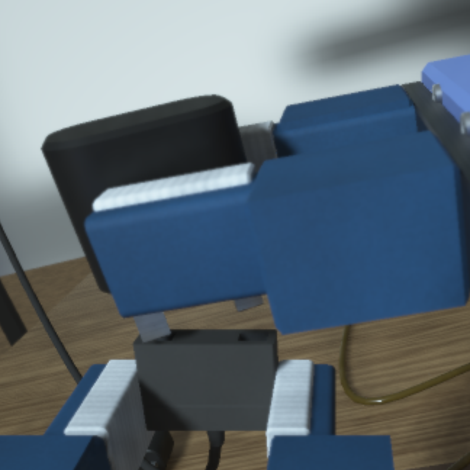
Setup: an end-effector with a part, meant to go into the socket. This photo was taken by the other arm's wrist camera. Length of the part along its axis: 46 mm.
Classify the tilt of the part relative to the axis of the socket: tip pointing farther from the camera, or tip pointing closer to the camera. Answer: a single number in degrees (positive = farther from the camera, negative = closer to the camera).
2

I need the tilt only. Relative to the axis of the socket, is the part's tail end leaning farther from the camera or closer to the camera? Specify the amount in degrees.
2° closer
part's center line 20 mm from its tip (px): [177, 240]
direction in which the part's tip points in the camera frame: [0.18, 0.86, 0.48]
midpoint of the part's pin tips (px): [204, 320]
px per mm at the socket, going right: 4.4

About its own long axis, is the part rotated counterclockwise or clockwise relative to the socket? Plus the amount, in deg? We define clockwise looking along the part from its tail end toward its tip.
21° counterclockwise

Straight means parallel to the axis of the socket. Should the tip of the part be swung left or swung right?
It should be swung left.

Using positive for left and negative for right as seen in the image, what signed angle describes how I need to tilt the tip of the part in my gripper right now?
11°

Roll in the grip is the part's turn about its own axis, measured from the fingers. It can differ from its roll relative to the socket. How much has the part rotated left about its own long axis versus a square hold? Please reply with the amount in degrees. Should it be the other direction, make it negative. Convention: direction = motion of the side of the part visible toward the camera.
-21

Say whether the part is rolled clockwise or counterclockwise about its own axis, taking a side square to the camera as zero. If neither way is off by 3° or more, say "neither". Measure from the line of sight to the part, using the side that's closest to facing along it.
neither
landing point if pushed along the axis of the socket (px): [205, 336]
